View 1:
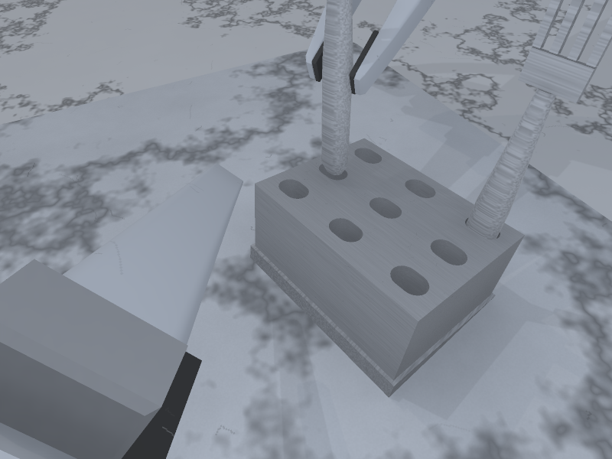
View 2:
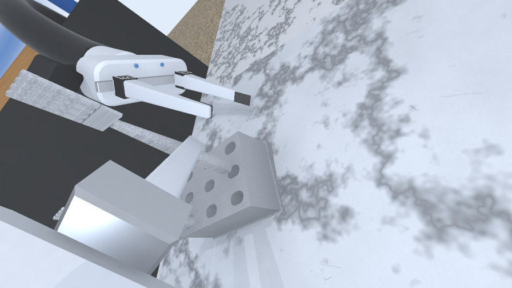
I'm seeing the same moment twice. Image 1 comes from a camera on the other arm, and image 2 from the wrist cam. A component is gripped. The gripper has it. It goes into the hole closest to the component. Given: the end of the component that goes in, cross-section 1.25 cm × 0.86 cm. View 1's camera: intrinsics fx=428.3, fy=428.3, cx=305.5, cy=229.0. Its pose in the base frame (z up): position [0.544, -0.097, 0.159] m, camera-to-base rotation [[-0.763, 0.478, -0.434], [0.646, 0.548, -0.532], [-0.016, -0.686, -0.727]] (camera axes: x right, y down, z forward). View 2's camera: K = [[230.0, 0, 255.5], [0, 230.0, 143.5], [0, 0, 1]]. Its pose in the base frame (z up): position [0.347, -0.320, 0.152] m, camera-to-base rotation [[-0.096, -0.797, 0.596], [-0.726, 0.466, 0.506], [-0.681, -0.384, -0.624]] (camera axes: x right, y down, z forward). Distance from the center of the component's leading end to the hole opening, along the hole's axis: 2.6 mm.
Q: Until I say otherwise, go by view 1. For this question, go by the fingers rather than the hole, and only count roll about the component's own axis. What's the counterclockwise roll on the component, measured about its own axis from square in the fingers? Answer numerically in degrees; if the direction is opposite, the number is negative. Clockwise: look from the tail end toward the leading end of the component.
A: -25.1
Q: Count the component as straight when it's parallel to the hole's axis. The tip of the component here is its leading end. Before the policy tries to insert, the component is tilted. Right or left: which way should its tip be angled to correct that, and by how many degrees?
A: Left, 5.6 degrees
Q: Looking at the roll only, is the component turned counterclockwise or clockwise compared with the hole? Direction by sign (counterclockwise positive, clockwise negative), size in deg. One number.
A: -3.9
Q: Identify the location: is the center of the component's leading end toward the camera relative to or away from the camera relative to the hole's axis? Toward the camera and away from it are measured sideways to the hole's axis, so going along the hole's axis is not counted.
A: Toward
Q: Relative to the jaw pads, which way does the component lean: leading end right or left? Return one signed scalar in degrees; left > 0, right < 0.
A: -9.7
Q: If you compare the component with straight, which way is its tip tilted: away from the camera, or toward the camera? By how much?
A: Toward the camera, 4.7 degrees
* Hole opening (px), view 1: (333, 171)
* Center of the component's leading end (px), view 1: (334, 171)
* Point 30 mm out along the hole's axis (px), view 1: (342, 107)
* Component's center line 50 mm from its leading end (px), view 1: (338, 48)
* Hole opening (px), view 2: (233, 171)
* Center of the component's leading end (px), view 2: (228, 169)
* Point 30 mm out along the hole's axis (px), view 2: (202, 162)
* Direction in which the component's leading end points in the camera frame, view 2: [0.57, 0.35, 0.74]
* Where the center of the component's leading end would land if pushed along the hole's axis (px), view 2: (230, 170)
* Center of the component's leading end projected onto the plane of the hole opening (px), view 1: (333, 176)
